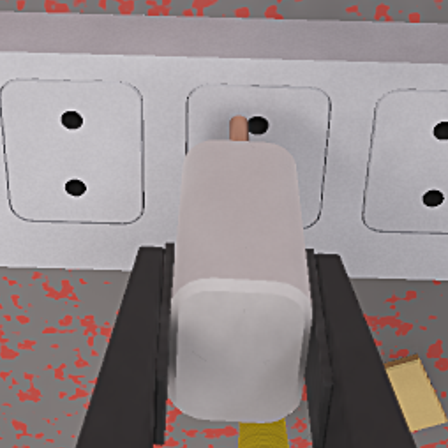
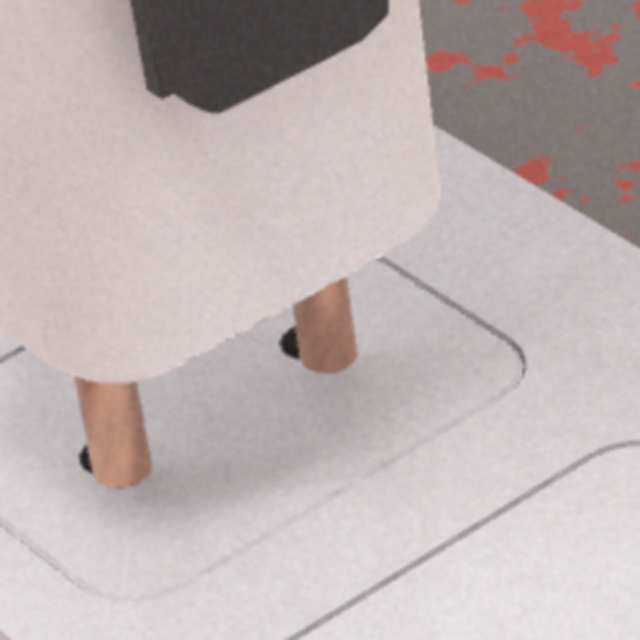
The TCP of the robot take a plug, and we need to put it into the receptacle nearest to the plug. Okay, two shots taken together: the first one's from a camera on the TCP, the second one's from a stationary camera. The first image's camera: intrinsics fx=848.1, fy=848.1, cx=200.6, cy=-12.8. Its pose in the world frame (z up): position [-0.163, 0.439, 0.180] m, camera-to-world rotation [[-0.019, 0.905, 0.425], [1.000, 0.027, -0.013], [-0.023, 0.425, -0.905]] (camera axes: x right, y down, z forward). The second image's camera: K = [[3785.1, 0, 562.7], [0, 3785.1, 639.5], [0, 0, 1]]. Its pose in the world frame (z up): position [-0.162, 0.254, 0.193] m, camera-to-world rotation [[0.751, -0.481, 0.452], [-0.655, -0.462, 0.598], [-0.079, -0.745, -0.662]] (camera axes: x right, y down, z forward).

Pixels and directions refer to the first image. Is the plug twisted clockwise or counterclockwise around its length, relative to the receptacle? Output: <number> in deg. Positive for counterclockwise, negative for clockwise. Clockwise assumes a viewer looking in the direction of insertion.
-1.2

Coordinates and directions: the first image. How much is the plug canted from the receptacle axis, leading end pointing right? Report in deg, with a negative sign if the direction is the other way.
0.6

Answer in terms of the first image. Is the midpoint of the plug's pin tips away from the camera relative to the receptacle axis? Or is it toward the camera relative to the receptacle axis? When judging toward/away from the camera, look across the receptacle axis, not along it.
toward

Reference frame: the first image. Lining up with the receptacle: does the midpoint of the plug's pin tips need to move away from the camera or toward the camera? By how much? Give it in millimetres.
away, 2 mm

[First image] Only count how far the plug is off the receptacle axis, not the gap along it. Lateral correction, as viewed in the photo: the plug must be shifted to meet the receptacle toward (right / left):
Right

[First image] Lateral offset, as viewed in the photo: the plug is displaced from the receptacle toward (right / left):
Left
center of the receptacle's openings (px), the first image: [255, 160]
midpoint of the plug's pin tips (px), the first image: [236, 157]
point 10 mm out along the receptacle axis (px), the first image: [257, 187]
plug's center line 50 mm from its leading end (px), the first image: [237, 330]
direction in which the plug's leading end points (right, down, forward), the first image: [0.03, -0.42, 0.90]
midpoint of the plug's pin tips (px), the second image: [228, 416]
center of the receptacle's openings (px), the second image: [214, 396]
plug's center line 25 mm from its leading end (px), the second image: [181, 137]
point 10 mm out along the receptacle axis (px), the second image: [195, 289]
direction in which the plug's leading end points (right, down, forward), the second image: [0.07, 0.74, 0.67]
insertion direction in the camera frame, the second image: [0.08, 0.75, 0.66]
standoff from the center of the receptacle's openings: 2 mm
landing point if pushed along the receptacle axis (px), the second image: [231, 433]
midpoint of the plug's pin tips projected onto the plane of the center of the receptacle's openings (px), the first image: [236, 153]
